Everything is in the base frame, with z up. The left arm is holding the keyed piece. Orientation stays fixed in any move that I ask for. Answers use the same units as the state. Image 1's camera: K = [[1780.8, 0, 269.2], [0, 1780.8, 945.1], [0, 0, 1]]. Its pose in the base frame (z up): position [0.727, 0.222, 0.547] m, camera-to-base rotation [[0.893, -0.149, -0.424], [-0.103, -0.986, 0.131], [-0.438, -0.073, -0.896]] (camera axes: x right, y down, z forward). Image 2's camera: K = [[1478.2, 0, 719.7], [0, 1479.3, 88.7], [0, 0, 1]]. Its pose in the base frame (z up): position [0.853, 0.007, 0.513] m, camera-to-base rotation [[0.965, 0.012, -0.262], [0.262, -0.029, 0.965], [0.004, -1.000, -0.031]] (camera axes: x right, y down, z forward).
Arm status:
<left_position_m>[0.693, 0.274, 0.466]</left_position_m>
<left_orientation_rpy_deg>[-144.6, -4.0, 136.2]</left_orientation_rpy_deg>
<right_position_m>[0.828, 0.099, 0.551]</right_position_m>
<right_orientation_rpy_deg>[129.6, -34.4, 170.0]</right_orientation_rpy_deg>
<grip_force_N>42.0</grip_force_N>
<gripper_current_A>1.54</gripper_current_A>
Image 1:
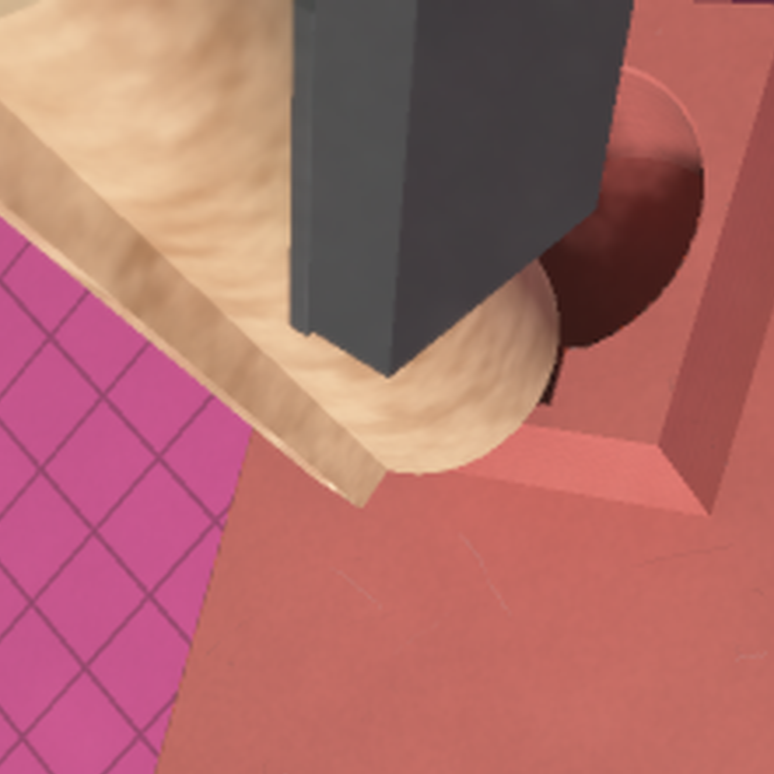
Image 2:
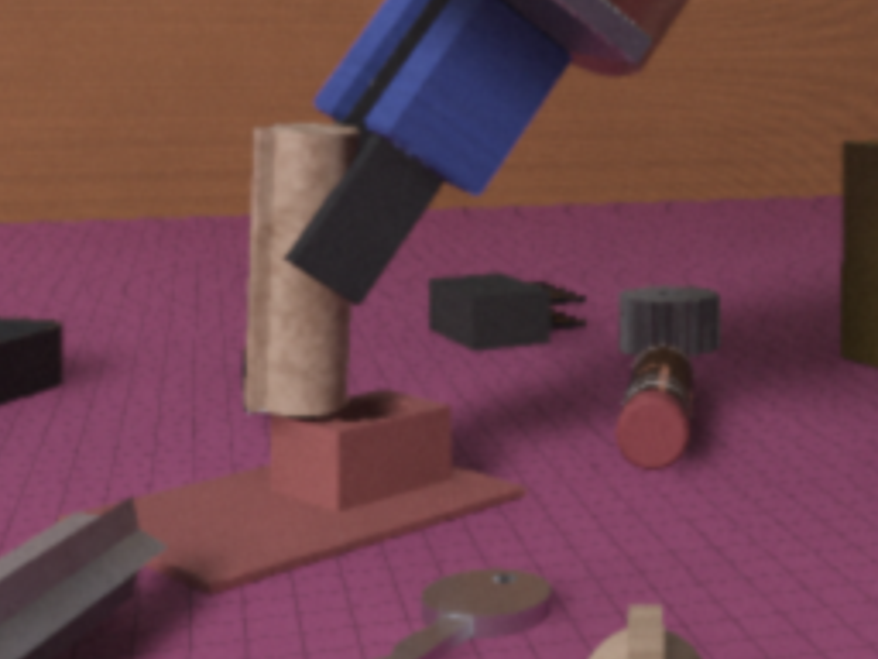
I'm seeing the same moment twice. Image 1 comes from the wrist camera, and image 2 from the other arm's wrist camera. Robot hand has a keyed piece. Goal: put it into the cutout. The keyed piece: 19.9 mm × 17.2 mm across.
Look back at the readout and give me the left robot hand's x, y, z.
[0.693, 0.274, 0.466]
